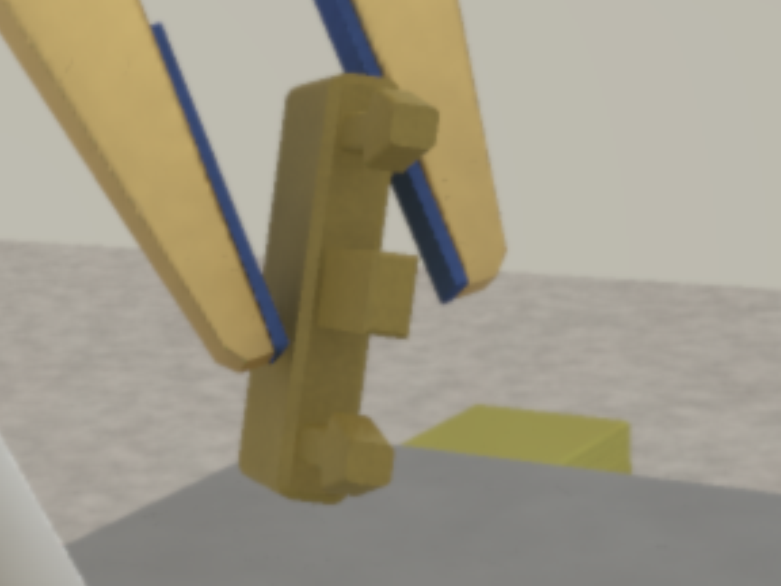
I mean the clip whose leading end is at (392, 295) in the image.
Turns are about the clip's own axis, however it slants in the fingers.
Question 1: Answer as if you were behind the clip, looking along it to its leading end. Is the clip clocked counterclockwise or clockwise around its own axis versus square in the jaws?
counterclockwise
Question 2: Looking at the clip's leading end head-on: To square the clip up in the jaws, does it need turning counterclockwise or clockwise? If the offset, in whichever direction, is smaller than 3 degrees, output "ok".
counterclockwise
